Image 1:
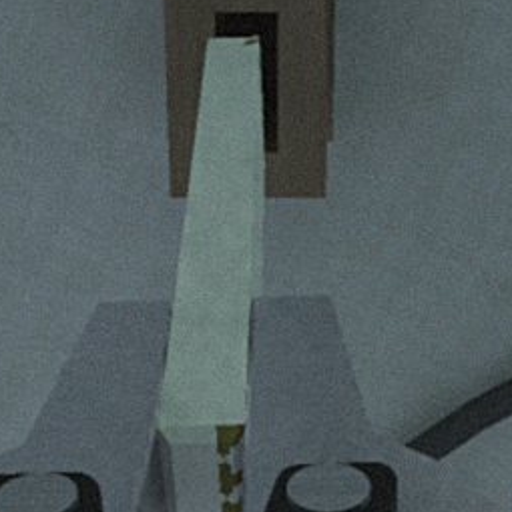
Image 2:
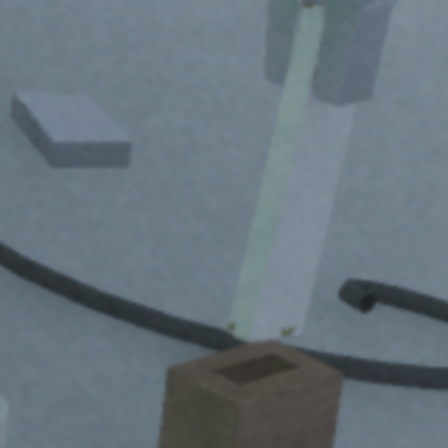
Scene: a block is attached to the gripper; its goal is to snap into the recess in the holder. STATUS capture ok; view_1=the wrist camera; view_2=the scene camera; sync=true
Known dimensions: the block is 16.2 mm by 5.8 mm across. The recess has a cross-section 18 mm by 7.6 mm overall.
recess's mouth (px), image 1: (247, 84)
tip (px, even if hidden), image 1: (237, 99)
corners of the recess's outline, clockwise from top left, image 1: (214, 11), (277, 11), (278, 153), (217, 153)
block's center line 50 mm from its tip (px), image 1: (219, 359)
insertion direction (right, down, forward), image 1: [-0.02, -0.36, 0.93]
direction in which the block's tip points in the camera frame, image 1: [-0.02, -0.49, 0.87]
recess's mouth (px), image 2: (256, 368)
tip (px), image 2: (263, 336)
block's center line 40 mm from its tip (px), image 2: (308, 147)
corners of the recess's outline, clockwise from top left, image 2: (211, 370), (272, 353), (300, 367), (239, 385)
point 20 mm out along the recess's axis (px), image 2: (268, 277)
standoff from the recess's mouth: 7.5 mm
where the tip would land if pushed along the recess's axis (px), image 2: (258, 371)
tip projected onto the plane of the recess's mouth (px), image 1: (239, 82)
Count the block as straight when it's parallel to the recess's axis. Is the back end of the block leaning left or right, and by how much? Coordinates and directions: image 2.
Right, 5°
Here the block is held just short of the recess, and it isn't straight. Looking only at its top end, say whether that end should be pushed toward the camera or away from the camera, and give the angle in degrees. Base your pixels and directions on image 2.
Toward the camera, 6°
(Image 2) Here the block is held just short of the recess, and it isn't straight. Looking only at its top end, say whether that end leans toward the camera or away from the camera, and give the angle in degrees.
Away from the camera, 6°
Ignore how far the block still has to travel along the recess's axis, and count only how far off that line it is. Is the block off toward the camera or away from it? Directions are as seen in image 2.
toward
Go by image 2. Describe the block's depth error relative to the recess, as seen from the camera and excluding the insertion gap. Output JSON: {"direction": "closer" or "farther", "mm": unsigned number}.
{"direction": "closer", "mm": 0.8}
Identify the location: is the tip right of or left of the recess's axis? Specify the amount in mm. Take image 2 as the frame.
right, 0.6 mm
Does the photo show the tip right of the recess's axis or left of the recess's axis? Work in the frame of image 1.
left
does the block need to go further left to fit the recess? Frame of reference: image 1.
no
